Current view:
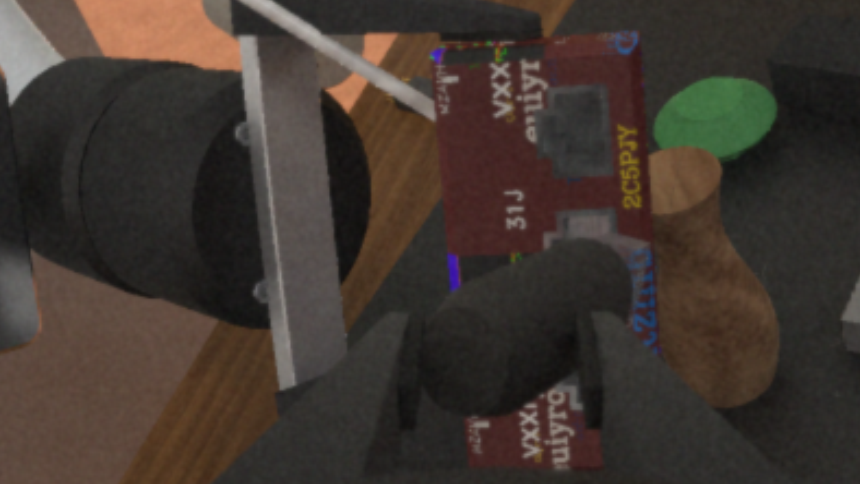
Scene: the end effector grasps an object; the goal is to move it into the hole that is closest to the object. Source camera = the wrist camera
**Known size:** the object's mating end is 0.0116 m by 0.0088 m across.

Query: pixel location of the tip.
[622, 274]
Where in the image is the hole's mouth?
[588, 253]
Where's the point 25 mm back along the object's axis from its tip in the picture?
[555, 312]
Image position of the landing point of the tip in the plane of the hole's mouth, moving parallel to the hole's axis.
[624, 253]
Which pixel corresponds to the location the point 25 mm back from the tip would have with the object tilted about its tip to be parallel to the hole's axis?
[619, 332]
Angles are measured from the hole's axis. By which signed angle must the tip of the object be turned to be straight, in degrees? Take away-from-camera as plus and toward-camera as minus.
-3°
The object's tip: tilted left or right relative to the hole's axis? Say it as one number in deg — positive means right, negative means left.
19
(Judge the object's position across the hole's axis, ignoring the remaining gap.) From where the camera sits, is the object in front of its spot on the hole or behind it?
in front
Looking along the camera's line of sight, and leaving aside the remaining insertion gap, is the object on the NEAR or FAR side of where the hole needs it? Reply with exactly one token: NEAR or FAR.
NEAR
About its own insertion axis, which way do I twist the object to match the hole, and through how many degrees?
Counterclockwise, through 15 degrees.
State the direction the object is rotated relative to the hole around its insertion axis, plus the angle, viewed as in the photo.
clockwise, 15°
